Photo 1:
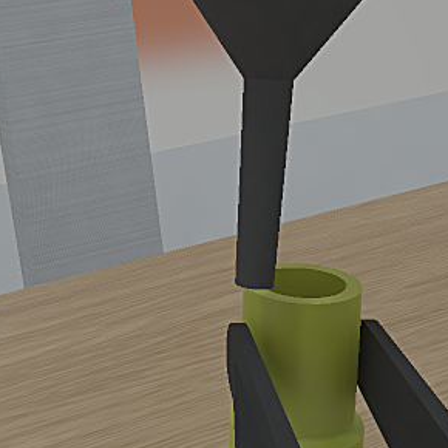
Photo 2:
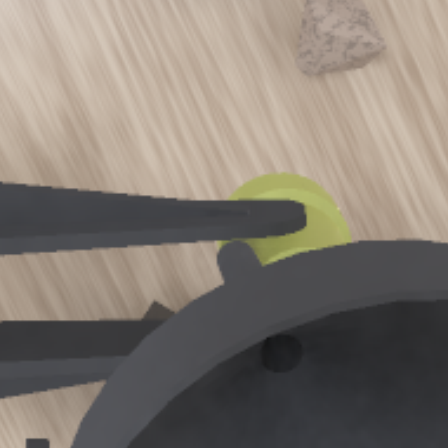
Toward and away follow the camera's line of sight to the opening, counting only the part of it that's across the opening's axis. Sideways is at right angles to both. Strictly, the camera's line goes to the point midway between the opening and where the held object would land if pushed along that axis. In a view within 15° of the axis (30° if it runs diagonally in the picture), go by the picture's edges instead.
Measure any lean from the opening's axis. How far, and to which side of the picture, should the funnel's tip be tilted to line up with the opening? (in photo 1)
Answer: 2.1° to the right
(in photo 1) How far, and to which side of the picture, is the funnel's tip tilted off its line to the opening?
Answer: 2.1° to the left
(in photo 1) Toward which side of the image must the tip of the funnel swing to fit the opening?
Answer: Right
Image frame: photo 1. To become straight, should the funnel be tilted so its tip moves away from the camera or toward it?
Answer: It should be tilted so its tip moves away from the camera.
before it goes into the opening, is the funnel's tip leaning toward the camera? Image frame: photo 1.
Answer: yes
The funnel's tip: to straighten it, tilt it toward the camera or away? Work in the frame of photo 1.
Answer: Away, by 6.0°.
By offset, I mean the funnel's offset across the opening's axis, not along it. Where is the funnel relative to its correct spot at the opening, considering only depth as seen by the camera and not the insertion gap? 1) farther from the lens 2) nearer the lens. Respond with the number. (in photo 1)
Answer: 2
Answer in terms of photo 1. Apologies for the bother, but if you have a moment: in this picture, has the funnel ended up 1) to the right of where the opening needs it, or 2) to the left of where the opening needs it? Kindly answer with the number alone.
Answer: 2
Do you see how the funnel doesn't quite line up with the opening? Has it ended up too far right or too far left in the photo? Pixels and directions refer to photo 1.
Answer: It's ended up too far left.
